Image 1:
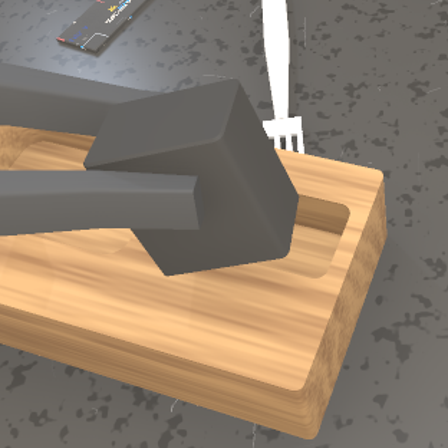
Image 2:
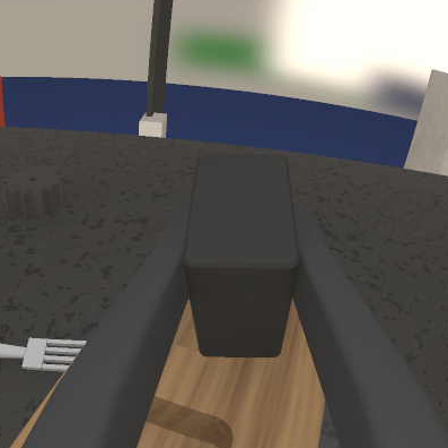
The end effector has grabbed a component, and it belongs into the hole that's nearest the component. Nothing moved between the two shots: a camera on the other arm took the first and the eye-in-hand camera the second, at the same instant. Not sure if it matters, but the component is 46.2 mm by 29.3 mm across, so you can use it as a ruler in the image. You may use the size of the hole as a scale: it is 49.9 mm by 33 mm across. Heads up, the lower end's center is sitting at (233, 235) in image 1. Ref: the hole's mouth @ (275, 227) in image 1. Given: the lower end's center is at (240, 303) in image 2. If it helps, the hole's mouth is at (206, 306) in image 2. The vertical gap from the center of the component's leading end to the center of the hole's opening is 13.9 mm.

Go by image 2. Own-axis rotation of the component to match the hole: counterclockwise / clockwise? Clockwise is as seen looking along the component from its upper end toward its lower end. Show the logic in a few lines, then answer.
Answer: Across its lower end, its midline runs from (204, 303) to (276, 304)
Matched to the hole, that would run from (206, 295) to (275, 312)
So it's rolled about 15° counterclockwise
=> Clockwise
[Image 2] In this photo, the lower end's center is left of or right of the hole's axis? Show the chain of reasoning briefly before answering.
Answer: Lower end at (240, 303), hole at (206, 306)
Gap along the axis ≈ 13.9 mm
Pushed straight in, it lands at (236, 328)
Its miss has a component of 32.8 px right
Scale that way ≈ 2.4 px/mm
Offset = 32.8 / 2.4 = 13.7 mm
=> Right
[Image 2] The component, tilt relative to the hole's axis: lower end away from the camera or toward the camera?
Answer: Away
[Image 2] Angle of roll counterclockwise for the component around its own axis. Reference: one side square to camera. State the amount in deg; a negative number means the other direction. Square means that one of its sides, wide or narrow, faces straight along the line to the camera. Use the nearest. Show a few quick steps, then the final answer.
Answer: Across its lower end, its midline runs from (204, 303) to (276, 304)
Square to the camera, that would run from (204, 303) to (276, 304)
So it's rolled about 0°
=> 0
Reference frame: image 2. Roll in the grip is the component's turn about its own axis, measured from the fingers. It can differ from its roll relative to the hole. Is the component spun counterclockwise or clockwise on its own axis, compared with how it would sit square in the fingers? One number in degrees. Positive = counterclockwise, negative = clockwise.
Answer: 0
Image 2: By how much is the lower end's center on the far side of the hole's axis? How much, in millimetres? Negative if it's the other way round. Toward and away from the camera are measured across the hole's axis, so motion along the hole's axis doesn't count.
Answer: -10.2
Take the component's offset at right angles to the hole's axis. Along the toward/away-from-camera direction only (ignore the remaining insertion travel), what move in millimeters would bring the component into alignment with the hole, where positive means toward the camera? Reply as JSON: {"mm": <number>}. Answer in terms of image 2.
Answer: {"mm": -10.2}
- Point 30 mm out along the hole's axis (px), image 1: (263, 176)
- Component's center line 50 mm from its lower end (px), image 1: (167, 130)
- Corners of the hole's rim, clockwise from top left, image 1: (232, 178), (353, 206), (323, 281), (194, 248)
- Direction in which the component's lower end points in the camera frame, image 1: [0.30, 0.75, 0.59]
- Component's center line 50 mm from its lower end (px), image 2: (241, 211)
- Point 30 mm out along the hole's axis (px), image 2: (212, 250)
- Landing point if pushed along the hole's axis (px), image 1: (240, 257)
